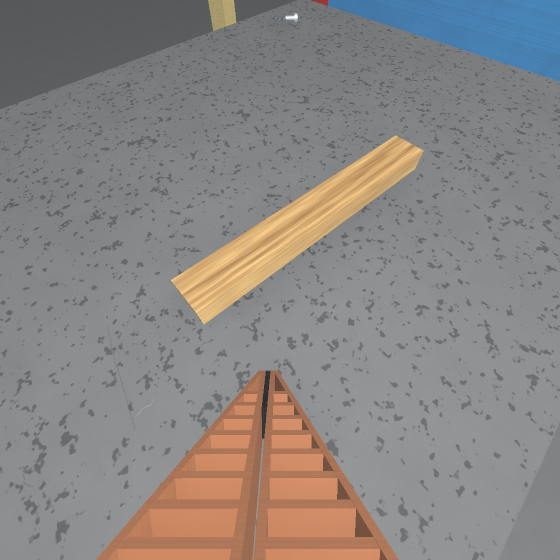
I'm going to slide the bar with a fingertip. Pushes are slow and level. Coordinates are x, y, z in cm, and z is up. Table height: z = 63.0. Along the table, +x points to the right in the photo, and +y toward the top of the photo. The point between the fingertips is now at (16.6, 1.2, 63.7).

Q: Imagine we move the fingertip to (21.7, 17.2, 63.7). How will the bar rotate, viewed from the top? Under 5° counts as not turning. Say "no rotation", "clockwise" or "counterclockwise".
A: no rotation
